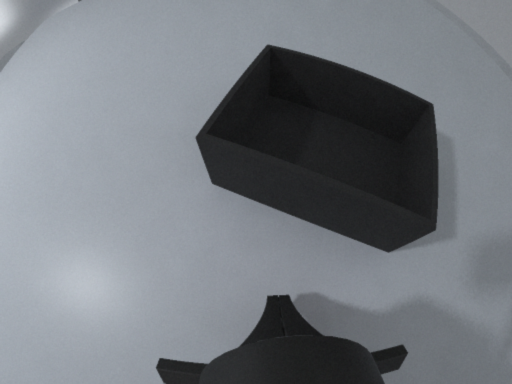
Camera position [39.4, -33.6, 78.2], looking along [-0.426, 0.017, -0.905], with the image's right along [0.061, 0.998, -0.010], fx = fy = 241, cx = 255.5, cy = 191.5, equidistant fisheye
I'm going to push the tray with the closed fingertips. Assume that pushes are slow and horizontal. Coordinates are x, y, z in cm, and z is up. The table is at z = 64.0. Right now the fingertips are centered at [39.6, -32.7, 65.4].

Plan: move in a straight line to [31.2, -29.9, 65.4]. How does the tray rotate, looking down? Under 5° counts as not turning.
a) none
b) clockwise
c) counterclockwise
b

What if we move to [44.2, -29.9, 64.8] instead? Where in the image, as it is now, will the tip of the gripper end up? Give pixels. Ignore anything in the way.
[332, 371]

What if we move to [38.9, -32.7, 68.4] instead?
[282, 282]

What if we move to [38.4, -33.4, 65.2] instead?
[262, 278]

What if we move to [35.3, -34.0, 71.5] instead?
[239, 167]

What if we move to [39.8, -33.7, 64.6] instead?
[257, 304]
